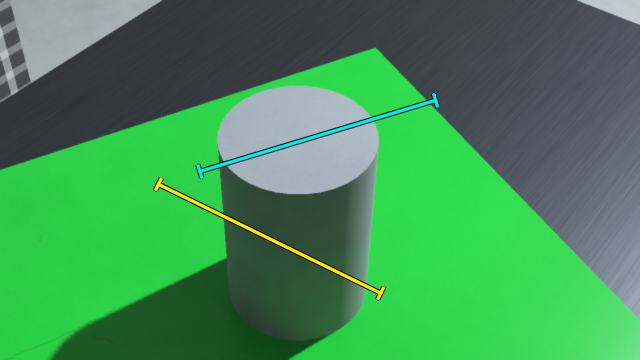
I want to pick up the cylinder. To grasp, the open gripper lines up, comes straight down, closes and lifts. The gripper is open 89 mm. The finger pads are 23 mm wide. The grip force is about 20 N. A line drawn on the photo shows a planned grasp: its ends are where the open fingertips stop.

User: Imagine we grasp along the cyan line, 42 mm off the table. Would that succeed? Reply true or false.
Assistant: false
